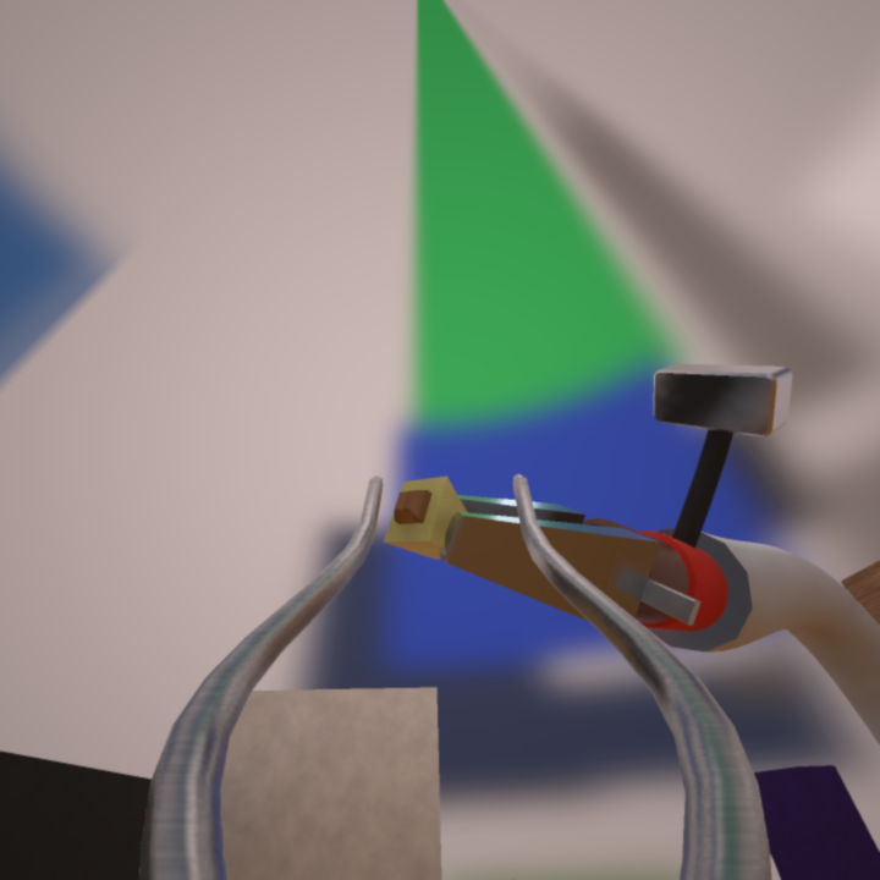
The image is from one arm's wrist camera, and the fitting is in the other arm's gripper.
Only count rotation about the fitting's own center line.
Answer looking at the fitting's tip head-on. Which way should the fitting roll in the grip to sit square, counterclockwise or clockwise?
Clockwise

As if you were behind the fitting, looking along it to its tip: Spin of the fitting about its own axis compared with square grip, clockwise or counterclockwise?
Clockwise

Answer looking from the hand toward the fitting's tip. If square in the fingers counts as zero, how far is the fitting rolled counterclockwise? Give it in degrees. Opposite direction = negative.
-27

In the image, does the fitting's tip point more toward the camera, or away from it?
Toward
